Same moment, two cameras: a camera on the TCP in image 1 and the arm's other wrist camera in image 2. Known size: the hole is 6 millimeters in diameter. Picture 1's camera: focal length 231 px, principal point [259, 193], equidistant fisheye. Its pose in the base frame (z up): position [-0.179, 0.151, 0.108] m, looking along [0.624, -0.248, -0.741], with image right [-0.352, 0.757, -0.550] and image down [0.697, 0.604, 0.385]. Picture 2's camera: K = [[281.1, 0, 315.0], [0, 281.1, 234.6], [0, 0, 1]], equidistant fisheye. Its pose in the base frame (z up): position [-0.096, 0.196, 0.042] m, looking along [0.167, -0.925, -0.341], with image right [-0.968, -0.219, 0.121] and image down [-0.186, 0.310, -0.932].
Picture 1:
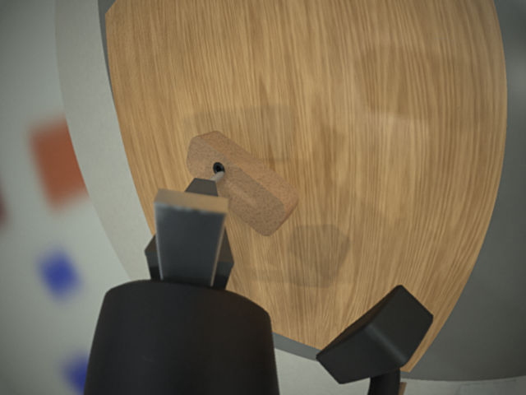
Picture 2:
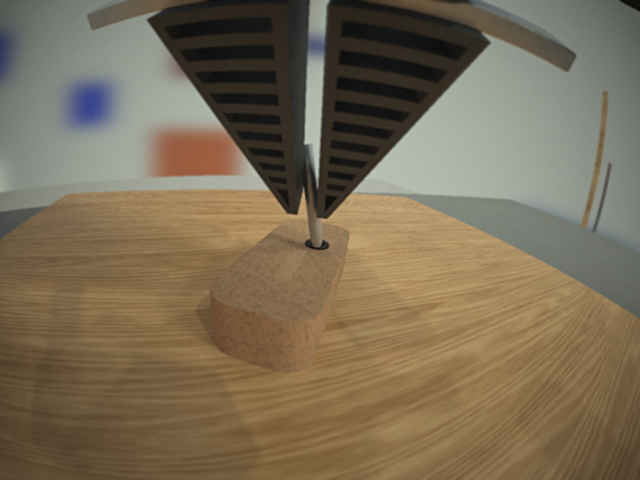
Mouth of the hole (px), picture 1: [218, 169]
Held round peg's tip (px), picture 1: [223, 173]
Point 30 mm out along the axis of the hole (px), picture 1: [187, 184]
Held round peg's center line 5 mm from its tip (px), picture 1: [218, 176]
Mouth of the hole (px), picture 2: [317, 242]
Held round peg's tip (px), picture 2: [317, 246]
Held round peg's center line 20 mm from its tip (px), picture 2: [312, 202]
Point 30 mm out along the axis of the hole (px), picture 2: [325, 178]
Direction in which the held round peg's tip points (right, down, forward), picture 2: [0.11, 0.94, 0.34]
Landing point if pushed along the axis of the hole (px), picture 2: [317, 247]
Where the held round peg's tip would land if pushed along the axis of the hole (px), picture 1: [223, 172]
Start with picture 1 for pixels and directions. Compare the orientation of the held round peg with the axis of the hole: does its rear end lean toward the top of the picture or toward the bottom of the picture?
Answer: Down
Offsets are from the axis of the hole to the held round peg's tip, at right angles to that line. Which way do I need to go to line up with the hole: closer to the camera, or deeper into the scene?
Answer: Deeper into the scene.
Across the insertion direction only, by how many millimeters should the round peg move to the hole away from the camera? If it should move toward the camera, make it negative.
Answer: +4 mm
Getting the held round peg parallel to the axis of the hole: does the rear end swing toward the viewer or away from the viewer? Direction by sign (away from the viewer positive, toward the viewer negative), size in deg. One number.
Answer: -9
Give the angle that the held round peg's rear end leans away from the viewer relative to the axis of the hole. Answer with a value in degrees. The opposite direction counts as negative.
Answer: +9
